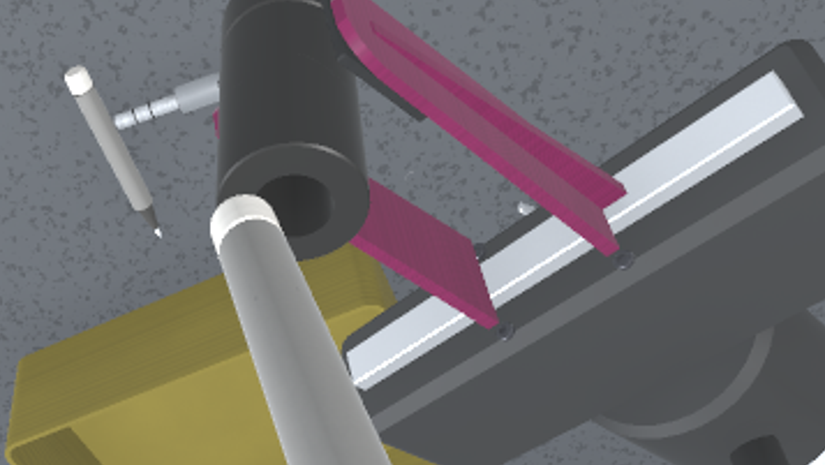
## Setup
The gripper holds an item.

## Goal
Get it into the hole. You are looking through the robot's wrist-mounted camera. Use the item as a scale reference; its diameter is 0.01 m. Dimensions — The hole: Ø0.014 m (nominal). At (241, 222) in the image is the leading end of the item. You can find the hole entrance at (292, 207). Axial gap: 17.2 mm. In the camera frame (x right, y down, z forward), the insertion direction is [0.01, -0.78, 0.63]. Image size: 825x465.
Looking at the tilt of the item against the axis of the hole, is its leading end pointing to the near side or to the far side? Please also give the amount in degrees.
far side, 15°
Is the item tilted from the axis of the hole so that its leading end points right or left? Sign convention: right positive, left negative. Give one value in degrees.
-11
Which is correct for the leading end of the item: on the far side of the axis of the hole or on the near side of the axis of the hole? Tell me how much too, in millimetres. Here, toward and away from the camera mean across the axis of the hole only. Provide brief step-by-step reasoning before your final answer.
Leading end at (241, 222), hole at (292, 207)
Gap along the axis ≈ 17.2 mm
Pushed straight in, it lands at (242, 150)
Its miss has a component of 57.5 px to the near side
Scale that way ≈ 4.73 px/mm
Offset = 57.5 / 4.73 = 12.2 mm
Answer: near side, 12.2 mm
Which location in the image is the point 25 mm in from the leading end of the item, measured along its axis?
(275, 306)
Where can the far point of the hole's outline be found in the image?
(292, 237)
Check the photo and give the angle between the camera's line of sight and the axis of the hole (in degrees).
41°
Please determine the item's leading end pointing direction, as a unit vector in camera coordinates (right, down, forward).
[-0.17, -0.57, 0.81]
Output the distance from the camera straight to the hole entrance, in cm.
17.2 cm
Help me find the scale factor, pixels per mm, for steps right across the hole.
5.8
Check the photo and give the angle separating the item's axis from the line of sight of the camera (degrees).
28°
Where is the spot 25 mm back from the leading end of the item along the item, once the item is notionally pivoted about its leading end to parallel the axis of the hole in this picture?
(240, 347)
